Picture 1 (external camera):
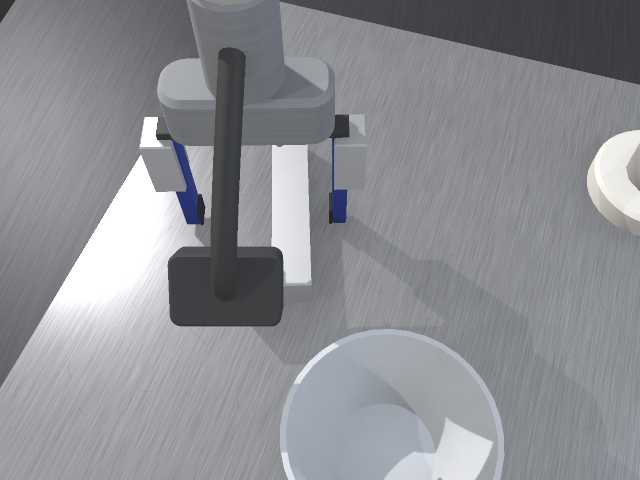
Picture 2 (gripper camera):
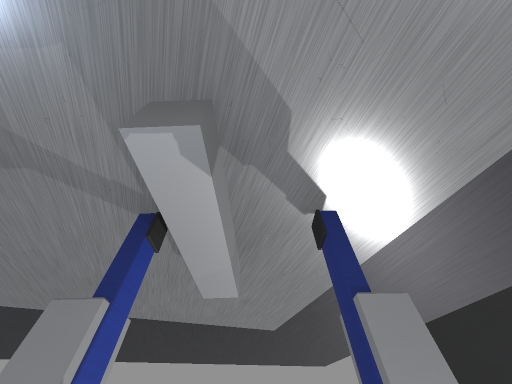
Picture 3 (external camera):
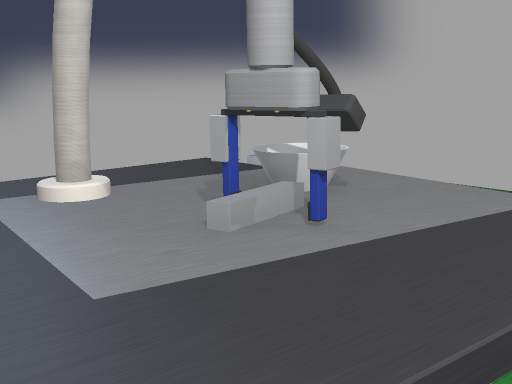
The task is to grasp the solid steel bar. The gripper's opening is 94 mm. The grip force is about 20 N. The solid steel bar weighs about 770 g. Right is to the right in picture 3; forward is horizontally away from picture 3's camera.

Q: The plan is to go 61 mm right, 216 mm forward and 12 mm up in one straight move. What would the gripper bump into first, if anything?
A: The bowl
